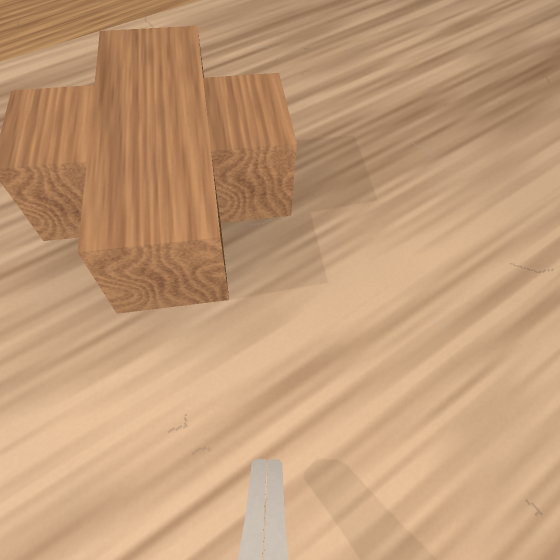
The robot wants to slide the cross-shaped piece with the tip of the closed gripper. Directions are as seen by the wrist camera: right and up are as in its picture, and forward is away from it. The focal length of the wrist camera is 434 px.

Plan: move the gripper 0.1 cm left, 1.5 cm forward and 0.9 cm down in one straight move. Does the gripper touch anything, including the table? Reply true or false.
true
